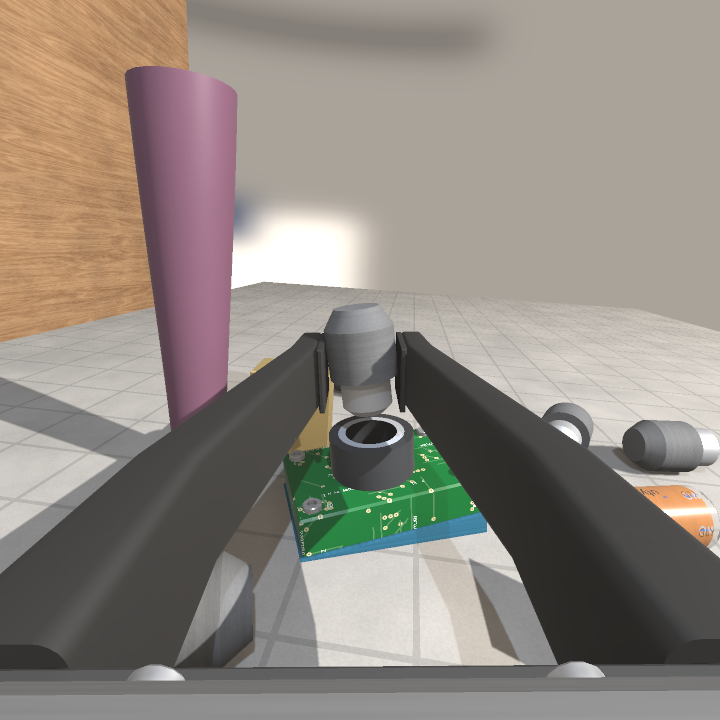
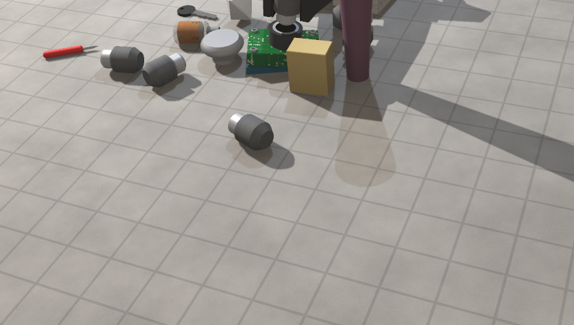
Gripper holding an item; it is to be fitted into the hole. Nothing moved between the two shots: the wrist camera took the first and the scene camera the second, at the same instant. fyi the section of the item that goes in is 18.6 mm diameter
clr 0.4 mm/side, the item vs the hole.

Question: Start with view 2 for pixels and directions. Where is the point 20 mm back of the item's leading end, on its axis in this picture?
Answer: (287,2)
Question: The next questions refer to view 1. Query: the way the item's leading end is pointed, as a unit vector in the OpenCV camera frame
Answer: [0.12, 0.96, 0.25]
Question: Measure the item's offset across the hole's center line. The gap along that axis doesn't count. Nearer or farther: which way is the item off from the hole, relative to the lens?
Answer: Farther
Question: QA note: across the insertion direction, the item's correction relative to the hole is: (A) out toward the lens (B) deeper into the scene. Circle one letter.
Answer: A
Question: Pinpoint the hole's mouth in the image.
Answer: (371,431)
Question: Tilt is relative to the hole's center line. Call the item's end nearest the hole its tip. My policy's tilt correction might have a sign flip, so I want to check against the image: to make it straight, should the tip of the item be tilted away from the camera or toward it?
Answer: The tip should be tilted away from the camera.
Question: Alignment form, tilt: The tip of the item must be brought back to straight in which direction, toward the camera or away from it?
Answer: The tip must be brought back 2.5° away from the camera.
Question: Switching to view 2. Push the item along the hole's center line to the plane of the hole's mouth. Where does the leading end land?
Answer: (285,28)
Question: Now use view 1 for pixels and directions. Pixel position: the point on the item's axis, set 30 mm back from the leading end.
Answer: (359,332)
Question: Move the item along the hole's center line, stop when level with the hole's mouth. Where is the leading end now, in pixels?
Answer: (369,428)
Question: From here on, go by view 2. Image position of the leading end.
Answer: (285,21)
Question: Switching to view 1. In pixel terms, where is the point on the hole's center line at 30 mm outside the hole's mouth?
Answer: (367,355)
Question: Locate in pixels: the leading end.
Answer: (368,409)
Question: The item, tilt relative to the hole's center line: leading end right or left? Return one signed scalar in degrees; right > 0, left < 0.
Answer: 3.7
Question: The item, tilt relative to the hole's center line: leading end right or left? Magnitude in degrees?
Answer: Right, 3.7°
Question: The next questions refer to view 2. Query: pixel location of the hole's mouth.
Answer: (285,27)
